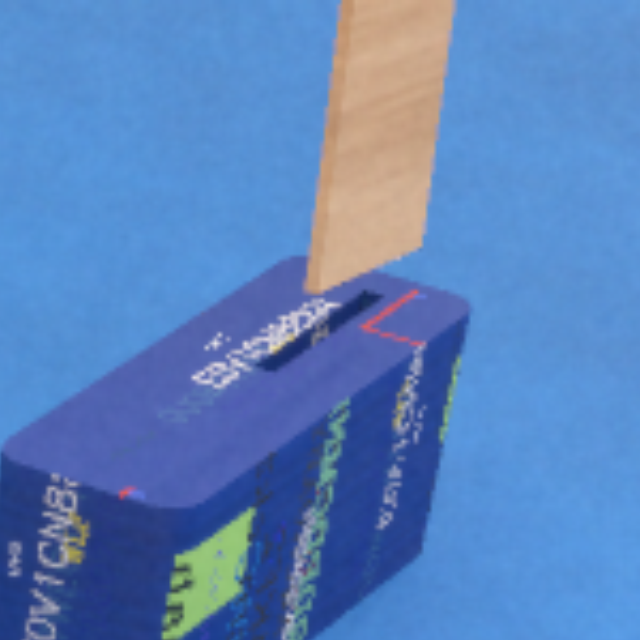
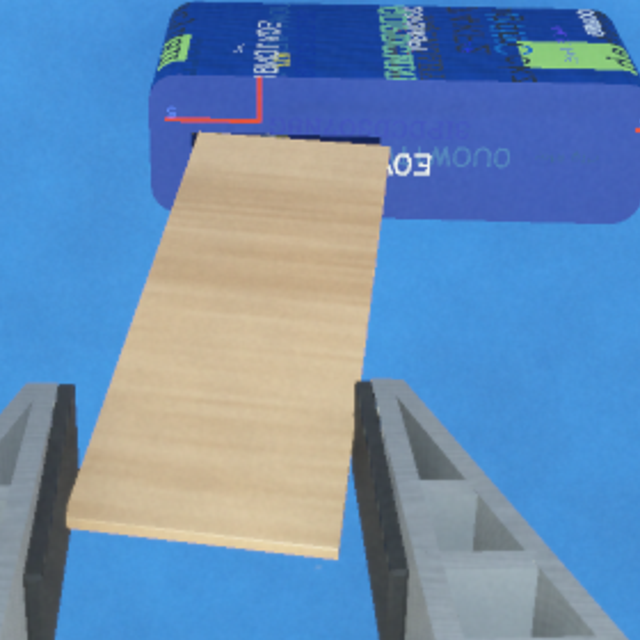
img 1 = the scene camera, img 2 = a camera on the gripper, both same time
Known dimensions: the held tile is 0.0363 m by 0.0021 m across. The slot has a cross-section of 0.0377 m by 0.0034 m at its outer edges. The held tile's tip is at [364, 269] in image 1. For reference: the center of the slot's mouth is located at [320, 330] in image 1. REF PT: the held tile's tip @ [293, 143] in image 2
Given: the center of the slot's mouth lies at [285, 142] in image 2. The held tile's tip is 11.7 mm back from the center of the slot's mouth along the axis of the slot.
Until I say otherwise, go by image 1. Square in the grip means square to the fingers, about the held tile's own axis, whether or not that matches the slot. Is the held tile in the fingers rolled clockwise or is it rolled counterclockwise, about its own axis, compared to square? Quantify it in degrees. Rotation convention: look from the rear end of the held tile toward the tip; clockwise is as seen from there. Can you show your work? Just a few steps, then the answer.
Across its tip, its midline runs from [357, 268] to [370, 270]
Square in the fingers, that would run from [357, 268] to [370, 271]
So it's rolled about 1° counterclockwise
Answer: counterclockwise, 1°
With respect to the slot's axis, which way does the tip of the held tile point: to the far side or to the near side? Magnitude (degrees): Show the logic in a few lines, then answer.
Tip at [364, 269]
30 mm back along its center line: [391, 62]
If it were straight, that would be at [401, 71]
The difference has a component of 9.8 px to the far side
At about 2.35 px/mm, that's 9.8 / 2.35 = 4.2 mm
Its rear end leans asin(4.2 / 30) = 8° that way, so its tip points to the near side
Answer: near side, 8°
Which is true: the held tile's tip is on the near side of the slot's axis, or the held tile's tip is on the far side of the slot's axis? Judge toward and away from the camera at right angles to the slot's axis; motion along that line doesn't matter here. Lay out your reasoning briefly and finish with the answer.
Image 1: tip at [364, 269], slot at [320, 330]
Image 2: tip at [293, 143], slot at [285, 142]
Let g be the gap along the axis, d the offset away from image 1's camera, and s the offset to the right in image 1
s ≈ 4.7 mm
In image 1 it looks 9.5 mm out along the axis: 0.93 g + 0.38 d = 9.5
In image 2 it looks 1.5 mm across the axis (right is positive): -0.92 d - 0.4 s = 1.5
Solving: g = 11.7 mm, d = -3.7 mm
Answer: near side
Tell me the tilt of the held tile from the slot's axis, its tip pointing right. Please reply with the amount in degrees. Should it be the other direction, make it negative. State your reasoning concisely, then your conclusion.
Tip at [364, 269]
30 mm back along its center line: [391, 62]
If it were straight, that would be at [401, 71]
The difference has a component of 12.0 px left
At about 7.12 px/mm, that's 12.0 / 7.12 = 1.7 mm
Its rear end leans asin(1.7 / 30) = 3° that way, so its tip points right
Answer: 3
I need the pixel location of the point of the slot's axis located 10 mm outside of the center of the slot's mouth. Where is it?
[332, 267]
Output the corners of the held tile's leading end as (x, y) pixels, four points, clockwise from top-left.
[304, 292], [408, 246], [421, 248], [318, 294]
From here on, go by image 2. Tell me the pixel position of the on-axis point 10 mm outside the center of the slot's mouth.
[284, 165]
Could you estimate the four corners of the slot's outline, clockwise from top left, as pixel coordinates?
[190, 132], [381, 136], [380, 152], [191, 147]
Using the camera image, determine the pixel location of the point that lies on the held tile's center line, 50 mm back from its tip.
[253, 310]
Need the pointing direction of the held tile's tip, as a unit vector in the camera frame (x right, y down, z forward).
[0.15, -0.54, 0.83]
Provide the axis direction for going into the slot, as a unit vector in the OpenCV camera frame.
[0.04, -0.46, 0.89]
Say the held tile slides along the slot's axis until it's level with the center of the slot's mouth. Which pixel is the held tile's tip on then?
[294, 116]
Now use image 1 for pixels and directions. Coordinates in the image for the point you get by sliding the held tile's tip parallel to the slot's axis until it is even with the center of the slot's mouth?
[350, 344]
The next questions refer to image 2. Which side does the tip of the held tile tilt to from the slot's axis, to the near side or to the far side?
near side
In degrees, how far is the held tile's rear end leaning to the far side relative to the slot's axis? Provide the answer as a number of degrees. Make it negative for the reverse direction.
6
